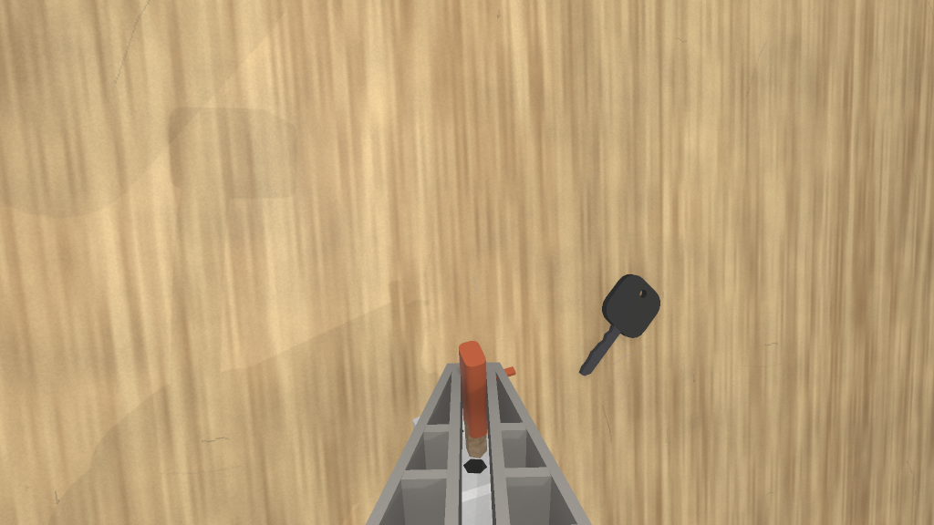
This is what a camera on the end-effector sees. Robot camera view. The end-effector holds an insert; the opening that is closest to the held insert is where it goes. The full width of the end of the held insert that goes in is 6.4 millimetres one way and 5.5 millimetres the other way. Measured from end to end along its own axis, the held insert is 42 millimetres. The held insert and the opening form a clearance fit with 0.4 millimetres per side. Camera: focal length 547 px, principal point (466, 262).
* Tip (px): (476, 449)
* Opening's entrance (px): (475, 466)
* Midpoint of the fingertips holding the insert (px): (473, 381)
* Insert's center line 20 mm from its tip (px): (474, 407)
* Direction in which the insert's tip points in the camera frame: [0.04, 0.79, 0.61]
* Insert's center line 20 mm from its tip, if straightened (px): (474, 390)
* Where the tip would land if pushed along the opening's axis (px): (477, 469)

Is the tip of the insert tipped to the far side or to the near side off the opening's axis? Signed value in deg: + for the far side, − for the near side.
19

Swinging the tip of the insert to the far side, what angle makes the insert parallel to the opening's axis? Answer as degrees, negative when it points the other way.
-19

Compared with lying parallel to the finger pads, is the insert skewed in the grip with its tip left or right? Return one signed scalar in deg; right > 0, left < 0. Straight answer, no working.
1

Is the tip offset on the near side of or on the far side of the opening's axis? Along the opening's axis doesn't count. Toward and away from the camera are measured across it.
Near side
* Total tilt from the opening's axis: 19°
